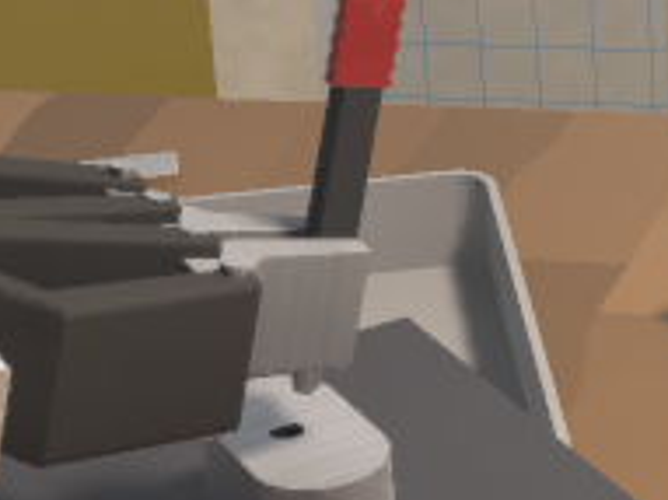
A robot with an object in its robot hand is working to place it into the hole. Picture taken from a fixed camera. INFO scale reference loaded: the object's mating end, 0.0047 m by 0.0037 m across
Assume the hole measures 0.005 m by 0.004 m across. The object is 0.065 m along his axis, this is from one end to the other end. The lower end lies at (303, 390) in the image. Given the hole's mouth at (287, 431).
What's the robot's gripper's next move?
Tilt the object's top 14° left and 6° towards the camera, pivoting on its lower end. Roll it 2° clockwise, as seen from its top. Move the object 3.2 mm left and 1.7 mm towards the camera. Then push it straight in.
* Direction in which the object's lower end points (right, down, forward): [-0.17, 0.98, 0.12]
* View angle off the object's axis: 70°
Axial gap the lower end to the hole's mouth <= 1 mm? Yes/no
No
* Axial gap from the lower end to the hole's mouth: 5.8 mm
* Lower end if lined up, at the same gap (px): (284, 397)
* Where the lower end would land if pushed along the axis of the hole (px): (306, 423)
